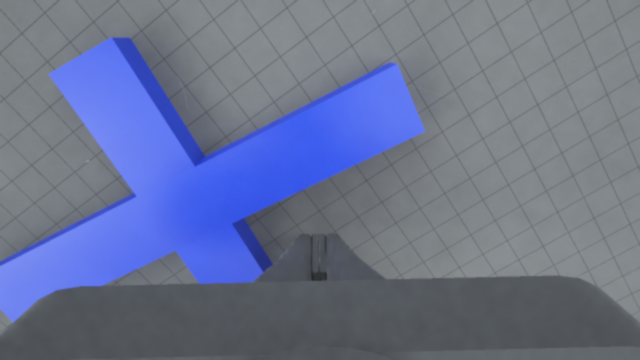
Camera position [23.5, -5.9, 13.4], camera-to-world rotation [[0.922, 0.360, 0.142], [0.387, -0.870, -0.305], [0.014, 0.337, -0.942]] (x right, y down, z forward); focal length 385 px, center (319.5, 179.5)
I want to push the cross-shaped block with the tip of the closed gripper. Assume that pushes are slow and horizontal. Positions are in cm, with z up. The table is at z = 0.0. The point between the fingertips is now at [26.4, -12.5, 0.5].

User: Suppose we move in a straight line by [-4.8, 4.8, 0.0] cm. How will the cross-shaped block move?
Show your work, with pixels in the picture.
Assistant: The push goes from [318, 243] to [237, 71].
In the picture, it goes mostly up.
The center of mass is at [190, 203].
The push's line passes right of the center of mass.
Pushing up, right of the center of mass, turns it counterclockwise.
Answer: It slides, and turns counterclockwise by about 35° (seen from above).
